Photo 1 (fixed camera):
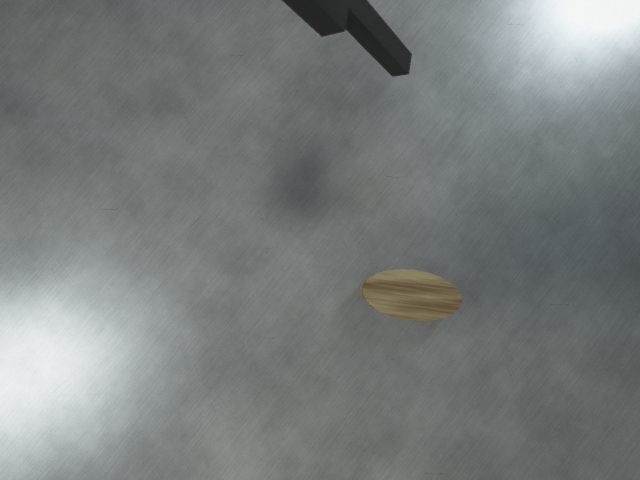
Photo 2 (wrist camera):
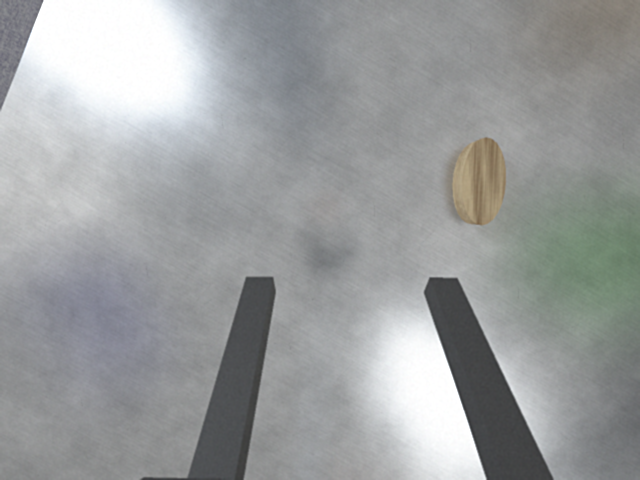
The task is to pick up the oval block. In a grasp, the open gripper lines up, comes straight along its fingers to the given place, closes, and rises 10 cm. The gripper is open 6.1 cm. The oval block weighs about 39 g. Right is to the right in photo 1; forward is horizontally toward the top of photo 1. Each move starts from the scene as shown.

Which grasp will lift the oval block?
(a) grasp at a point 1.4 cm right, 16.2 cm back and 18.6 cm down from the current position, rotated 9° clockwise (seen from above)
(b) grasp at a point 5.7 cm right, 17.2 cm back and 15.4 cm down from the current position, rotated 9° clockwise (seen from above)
(a)

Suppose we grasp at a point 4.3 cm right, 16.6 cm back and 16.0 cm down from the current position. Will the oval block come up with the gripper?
No

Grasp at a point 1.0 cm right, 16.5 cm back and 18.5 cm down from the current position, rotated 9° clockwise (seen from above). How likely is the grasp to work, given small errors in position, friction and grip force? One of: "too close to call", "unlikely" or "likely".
too close to call
